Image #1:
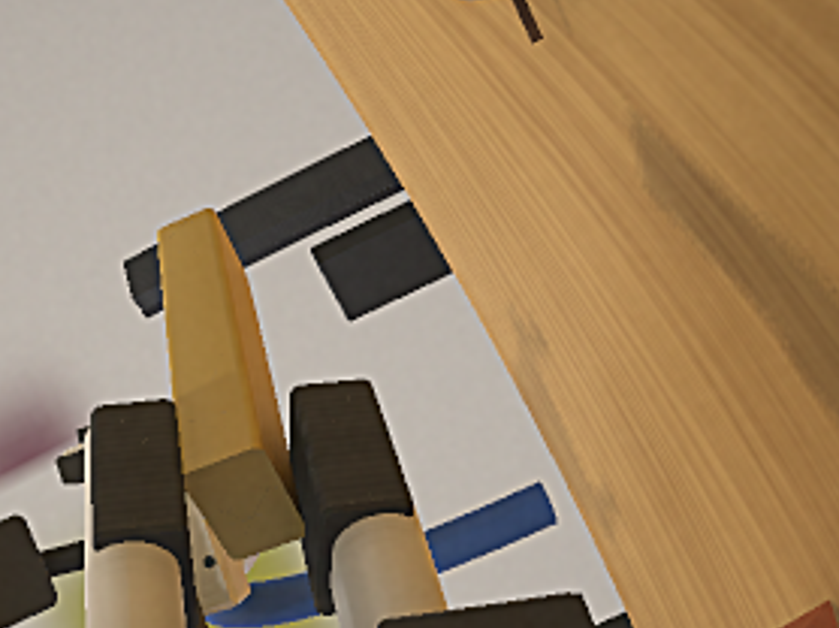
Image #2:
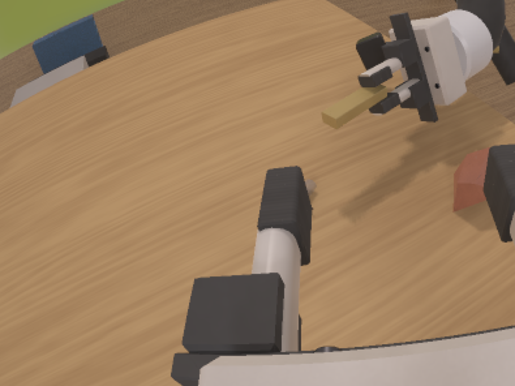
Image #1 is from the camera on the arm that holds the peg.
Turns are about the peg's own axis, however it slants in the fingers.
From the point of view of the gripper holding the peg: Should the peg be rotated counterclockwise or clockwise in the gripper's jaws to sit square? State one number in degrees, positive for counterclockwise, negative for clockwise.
-20.2
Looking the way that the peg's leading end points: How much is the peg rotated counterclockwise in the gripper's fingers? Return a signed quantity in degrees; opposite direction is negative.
20.2
